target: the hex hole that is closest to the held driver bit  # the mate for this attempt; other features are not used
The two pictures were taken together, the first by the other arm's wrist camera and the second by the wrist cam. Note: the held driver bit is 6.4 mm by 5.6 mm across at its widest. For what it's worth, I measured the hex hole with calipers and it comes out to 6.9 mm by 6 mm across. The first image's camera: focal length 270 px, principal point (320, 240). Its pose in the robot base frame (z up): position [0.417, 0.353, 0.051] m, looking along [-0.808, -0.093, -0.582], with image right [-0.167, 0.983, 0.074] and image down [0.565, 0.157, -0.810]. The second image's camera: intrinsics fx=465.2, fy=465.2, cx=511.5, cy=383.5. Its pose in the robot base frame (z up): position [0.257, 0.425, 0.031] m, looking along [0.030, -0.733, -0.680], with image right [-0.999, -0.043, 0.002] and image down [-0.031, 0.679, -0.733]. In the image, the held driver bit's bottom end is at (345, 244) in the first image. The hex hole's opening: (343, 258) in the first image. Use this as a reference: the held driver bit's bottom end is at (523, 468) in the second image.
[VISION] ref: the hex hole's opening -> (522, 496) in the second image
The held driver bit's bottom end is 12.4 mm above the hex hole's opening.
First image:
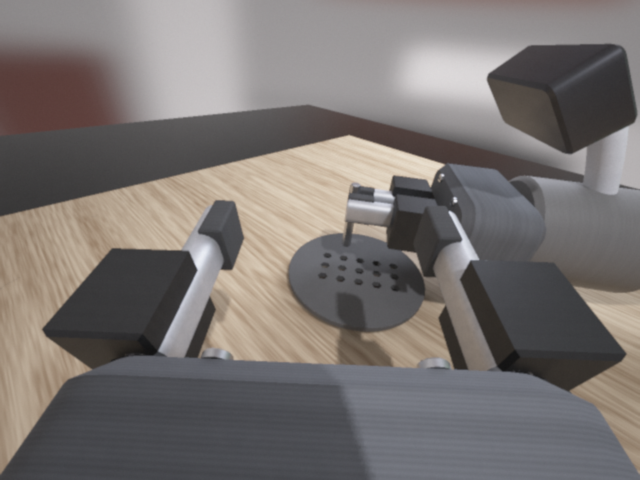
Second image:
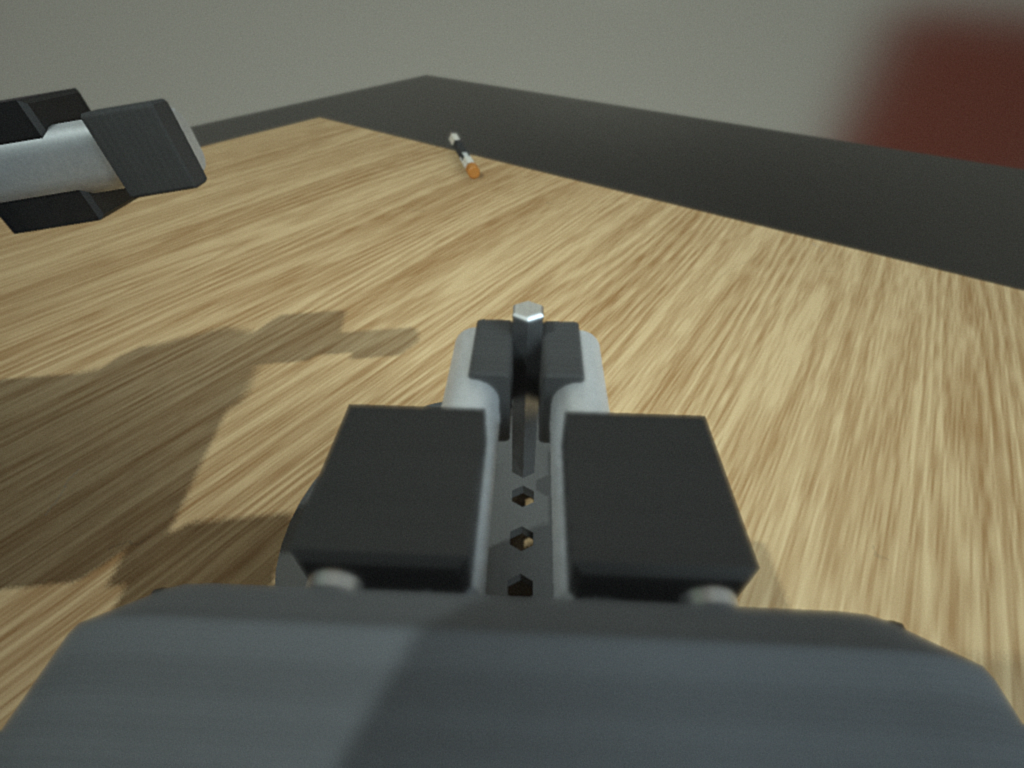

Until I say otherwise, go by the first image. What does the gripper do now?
It's lined up and straight, so push it straight in.
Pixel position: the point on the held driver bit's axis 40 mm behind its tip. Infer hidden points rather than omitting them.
(354, 195)
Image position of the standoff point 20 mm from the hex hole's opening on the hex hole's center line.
(347, 236)
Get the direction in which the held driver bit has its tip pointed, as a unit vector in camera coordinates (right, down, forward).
[-0.08, 0.81, 0.58]
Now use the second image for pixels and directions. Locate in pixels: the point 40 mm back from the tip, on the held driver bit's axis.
(527, 342)
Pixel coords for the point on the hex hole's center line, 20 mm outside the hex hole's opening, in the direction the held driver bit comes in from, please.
(524, 448)
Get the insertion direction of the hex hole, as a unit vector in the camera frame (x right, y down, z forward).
[0.00, 0.73, 0.68]
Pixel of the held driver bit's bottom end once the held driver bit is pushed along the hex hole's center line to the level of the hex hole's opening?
(522, 496)
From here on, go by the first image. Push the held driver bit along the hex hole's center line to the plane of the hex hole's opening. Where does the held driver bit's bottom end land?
(343, 258)
